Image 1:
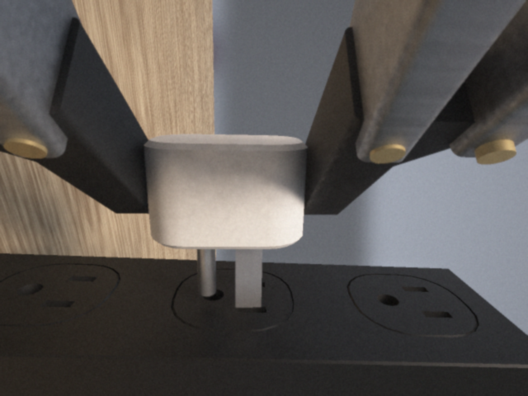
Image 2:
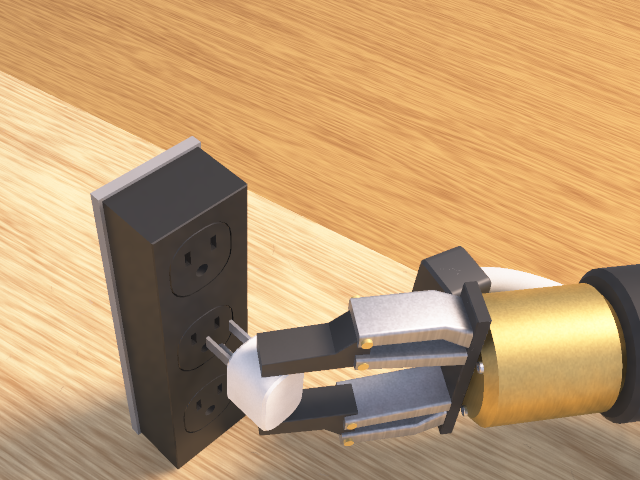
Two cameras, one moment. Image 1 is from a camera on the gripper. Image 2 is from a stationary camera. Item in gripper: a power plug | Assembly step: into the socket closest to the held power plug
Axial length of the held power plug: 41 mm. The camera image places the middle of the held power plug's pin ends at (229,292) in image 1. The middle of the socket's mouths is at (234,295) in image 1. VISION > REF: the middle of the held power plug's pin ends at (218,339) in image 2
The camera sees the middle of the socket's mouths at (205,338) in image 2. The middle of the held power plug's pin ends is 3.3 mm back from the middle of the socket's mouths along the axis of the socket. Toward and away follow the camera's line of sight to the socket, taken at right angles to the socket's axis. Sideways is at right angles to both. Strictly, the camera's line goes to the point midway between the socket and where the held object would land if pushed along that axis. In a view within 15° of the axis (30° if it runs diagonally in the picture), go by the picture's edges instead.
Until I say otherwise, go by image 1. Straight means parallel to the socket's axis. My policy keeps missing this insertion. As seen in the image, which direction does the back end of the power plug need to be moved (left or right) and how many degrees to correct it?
Right, 2 degrees

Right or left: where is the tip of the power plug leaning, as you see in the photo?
right

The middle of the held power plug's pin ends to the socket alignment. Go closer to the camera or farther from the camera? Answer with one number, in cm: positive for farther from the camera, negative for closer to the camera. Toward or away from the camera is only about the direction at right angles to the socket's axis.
0.41

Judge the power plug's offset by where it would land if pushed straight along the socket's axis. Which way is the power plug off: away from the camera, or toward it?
toward
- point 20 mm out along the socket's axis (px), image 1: (236,229)
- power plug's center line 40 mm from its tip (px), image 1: (228,142)
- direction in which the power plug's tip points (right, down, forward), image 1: [-0.02, 0.96, 0.27]
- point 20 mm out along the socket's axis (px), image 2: (237,366)
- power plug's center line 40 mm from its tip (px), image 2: (283,398)
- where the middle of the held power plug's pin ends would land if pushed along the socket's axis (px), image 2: (213,334)
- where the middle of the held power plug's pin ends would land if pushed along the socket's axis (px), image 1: (228,303)
